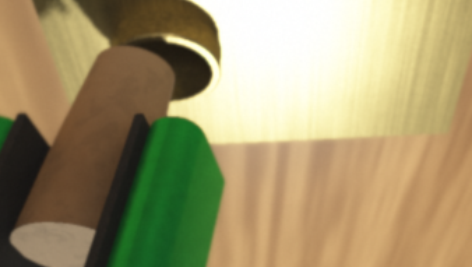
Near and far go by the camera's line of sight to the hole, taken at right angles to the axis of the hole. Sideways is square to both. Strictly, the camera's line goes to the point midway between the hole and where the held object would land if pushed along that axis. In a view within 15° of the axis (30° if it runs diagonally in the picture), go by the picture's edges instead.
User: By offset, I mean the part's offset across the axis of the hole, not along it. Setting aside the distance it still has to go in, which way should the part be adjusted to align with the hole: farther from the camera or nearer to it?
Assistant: Farther
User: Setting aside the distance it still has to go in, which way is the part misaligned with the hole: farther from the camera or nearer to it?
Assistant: Nearer
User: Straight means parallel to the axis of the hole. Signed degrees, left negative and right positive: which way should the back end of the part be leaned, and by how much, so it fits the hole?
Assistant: +10°
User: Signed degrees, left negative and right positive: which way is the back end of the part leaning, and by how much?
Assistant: -10°
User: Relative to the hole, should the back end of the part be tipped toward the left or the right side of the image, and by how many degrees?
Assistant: Toward the right side, 10 degrees
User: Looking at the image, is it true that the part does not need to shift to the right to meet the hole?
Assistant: No
